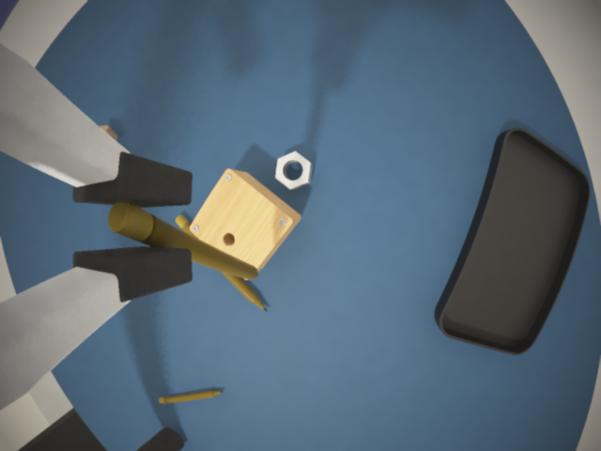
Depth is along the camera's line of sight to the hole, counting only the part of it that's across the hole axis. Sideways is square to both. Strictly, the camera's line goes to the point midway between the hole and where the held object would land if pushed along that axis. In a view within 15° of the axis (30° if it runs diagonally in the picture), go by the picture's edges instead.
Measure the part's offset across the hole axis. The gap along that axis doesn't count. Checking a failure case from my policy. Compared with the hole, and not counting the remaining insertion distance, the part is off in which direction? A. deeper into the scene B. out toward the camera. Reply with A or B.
B

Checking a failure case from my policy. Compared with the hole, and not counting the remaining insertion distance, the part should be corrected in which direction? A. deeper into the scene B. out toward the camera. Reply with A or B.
A

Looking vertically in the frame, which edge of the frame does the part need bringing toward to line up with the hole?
The top edge

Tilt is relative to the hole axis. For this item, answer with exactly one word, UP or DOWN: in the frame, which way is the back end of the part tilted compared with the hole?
UP

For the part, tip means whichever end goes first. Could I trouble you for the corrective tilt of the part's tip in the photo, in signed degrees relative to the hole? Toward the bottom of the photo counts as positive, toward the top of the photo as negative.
-21°

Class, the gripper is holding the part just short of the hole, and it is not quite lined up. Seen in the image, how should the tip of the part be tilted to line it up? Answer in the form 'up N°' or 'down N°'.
up 21°
